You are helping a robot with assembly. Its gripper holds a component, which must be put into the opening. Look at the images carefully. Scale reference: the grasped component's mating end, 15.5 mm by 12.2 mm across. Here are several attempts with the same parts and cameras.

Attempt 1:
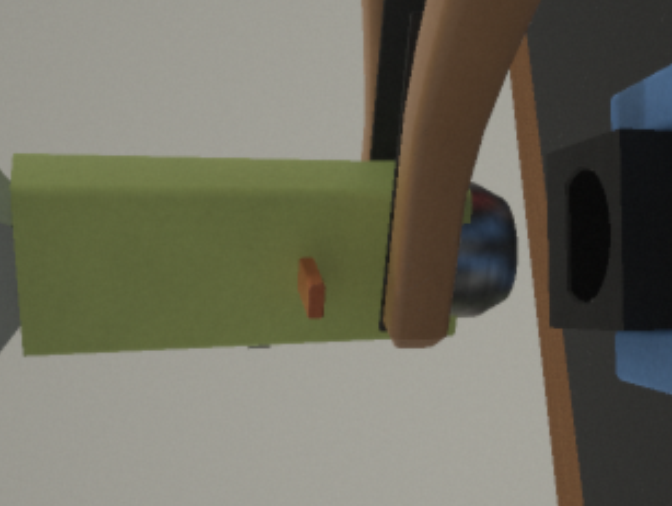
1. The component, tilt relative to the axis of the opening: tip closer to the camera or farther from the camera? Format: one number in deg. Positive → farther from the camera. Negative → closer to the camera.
1
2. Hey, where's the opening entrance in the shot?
(581, 236)
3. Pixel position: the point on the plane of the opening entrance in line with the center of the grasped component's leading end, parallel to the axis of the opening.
(578, 249)

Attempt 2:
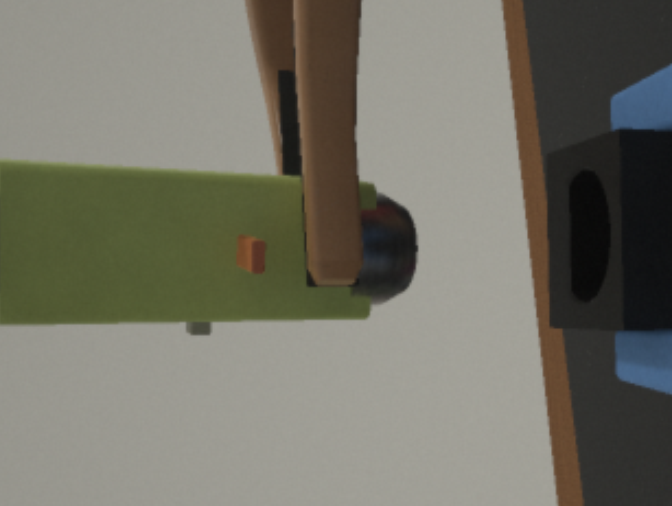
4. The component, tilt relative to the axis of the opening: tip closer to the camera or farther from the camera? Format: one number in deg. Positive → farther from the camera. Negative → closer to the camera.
11
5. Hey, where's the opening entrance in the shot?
(581, 236)
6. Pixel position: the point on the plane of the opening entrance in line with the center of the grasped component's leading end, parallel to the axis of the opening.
(500, 249)

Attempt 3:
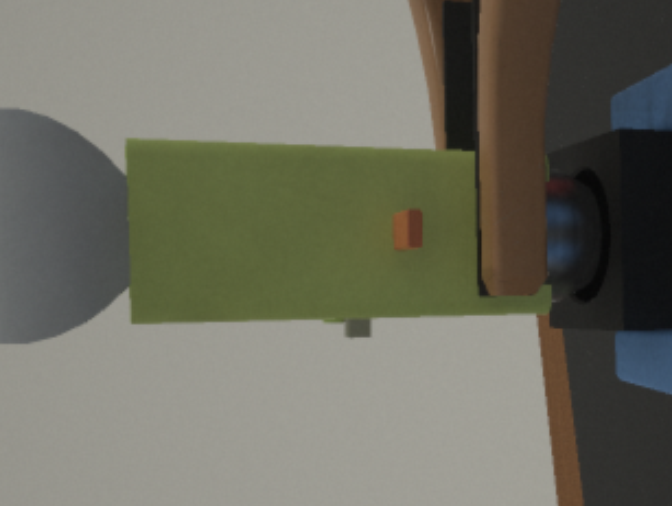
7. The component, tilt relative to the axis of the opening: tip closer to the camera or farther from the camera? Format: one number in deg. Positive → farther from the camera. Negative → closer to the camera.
0
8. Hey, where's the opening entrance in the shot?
(581, 236)
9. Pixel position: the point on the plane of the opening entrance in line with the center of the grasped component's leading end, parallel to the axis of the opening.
(581, 236)

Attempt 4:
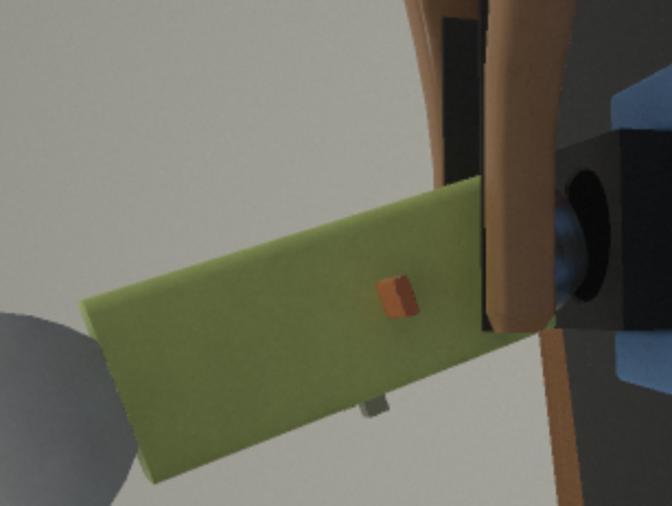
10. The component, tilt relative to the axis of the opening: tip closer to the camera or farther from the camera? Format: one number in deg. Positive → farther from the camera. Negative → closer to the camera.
6
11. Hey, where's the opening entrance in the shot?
(581, 236)
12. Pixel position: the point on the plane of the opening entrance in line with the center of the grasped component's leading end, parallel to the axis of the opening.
(593, 236)
